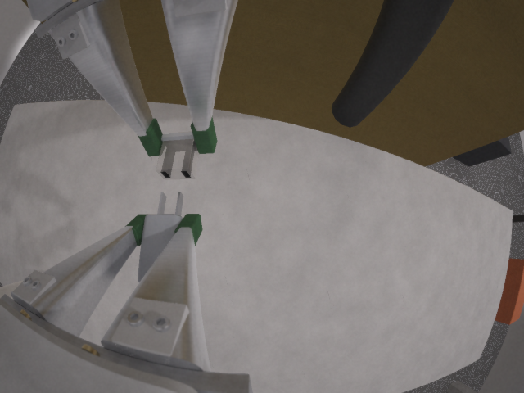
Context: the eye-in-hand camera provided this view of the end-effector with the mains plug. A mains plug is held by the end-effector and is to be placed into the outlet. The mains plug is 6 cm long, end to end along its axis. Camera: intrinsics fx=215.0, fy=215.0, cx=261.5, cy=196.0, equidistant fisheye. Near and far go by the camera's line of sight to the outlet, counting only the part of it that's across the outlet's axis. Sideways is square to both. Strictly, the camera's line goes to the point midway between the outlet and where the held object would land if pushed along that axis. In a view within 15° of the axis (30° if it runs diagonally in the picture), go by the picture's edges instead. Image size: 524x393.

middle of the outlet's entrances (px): (175,174)
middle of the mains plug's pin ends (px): (172,193)
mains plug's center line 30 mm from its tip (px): (166,237)
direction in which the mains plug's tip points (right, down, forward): [-0.02, -0.90, 0.43]
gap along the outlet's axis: 2.4 mm
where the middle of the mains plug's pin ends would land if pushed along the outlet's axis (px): (172,190)

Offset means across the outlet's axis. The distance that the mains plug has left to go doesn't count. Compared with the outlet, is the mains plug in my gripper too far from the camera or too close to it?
It's too far from the camera.

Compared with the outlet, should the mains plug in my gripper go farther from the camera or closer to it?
It should go closer to the camera.

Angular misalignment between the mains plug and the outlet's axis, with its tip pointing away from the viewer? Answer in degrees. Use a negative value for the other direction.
5
